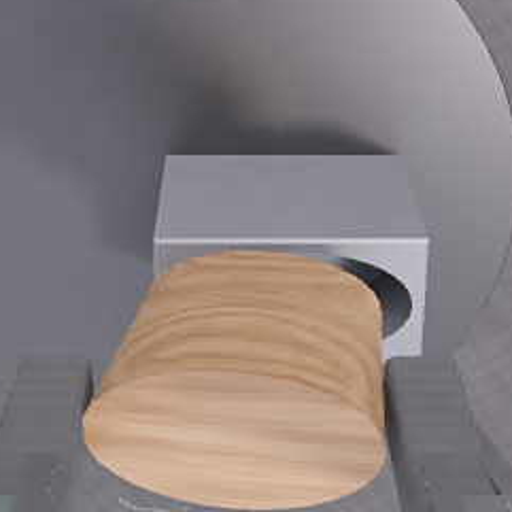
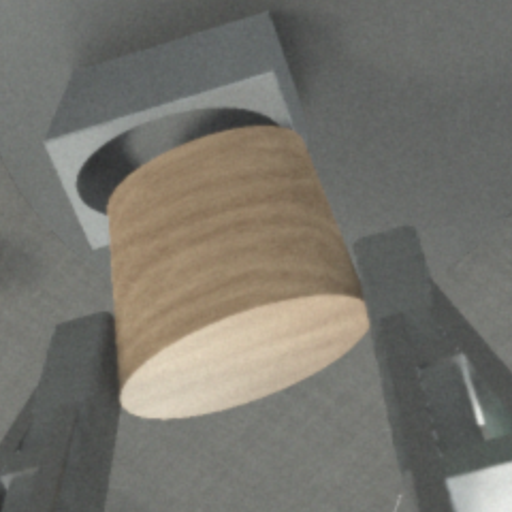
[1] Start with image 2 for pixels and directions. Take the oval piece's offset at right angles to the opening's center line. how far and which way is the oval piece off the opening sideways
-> 5.2 mm right
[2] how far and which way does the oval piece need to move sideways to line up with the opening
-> 5.2 mm left
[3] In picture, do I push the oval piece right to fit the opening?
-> No
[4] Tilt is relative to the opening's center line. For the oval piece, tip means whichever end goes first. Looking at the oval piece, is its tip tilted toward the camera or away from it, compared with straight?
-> toward
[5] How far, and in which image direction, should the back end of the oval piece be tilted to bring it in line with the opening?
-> 11° to the left
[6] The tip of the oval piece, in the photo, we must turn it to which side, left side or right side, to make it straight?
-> right
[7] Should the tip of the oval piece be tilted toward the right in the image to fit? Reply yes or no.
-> yes
